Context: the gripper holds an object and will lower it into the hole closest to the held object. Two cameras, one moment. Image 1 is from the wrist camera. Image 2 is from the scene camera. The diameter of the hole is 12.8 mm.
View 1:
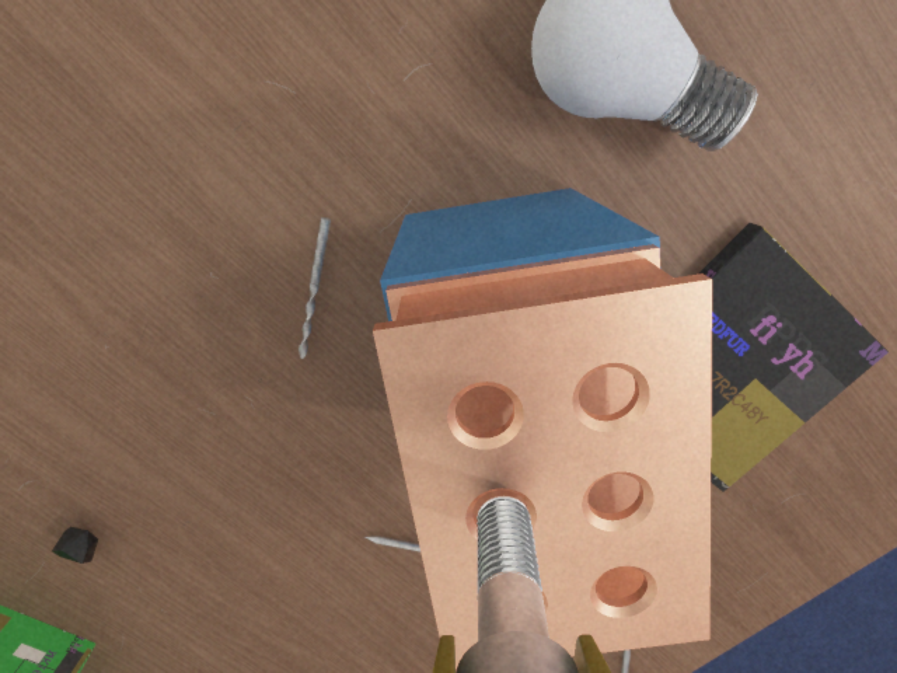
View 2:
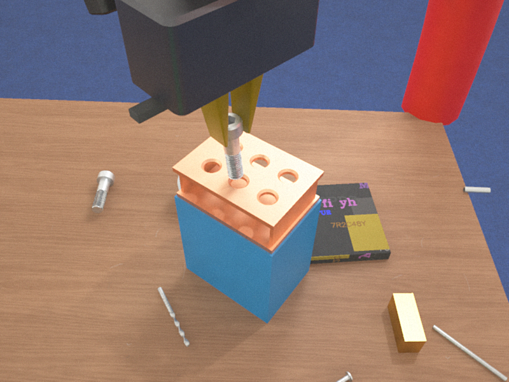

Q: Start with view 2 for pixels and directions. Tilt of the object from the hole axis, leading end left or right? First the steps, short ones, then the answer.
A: Leading end at (235, 174)
30 mm back along its center line: (231, 144)
If it were straight, that would be at (235, 144)
The difference has a component of 3.6 px left
At about 1.44 px/mm, that's 3.6 / 1.44 = 2.5 mm
Its tail end leans asin(2.5 / 30) = 5° that way, so its leading end points right
Answer: Right
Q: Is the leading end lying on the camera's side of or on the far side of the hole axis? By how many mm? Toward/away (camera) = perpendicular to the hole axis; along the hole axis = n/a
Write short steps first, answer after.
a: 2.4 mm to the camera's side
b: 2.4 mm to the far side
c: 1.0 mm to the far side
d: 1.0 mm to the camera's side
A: View 2: leading end at (235, 174), hole at (238, 180)
View 1: leading end at (503, 518), hole at (501, 518)
Let g be the gap along the axis, d the offset away from view 2's camera, and s the offset to the right in view 2
s ≈ -2.2 mm
In view 2 it looks 4.6 mm out along the axis: 0.69 g + 0.72 d = 4.6
In view 1 it looks 0.1 mm out along the axis: 0.63 g - 0.49 d + 0.6 s = 0.1
Solving: g = 4.1 mm, d = 2.4 mm
Answer: b
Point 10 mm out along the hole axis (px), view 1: (505, 548)
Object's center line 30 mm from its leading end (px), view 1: (512, 623)
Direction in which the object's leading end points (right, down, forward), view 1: [0.04, -0.29, 0.96]
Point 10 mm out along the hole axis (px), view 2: (238, 171)
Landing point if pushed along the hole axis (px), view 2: (235, 178)
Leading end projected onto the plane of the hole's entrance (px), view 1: (501, 506)
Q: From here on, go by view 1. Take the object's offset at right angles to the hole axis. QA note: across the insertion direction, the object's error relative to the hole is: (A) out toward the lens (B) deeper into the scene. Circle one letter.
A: A
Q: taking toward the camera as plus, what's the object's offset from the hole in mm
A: +3.2 mm
